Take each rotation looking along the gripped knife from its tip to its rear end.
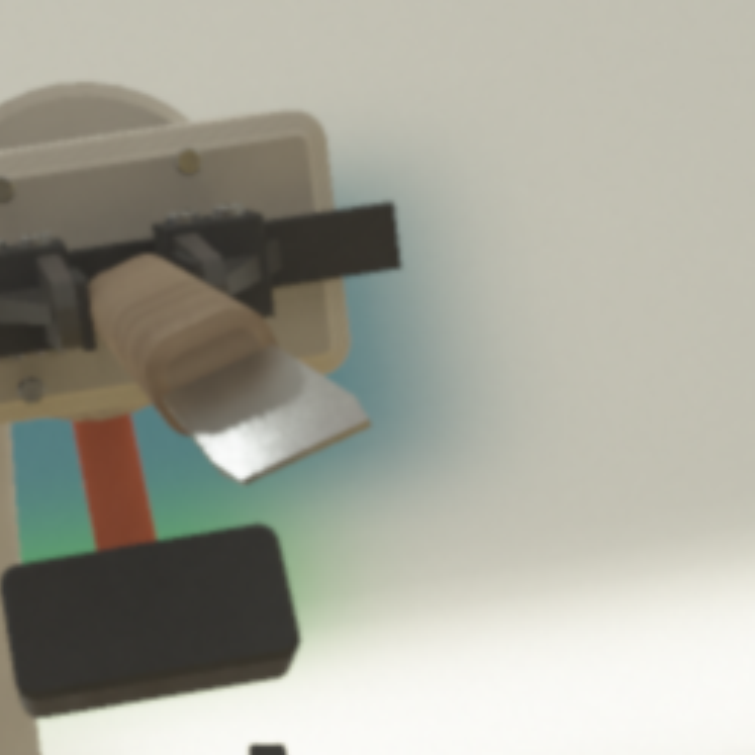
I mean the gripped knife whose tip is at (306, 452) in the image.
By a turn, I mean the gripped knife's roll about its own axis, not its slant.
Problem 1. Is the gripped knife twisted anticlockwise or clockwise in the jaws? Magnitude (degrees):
17° anticlockwise

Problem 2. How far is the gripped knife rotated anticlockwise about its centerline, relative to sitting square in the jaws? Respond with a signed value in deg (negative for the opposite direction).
17
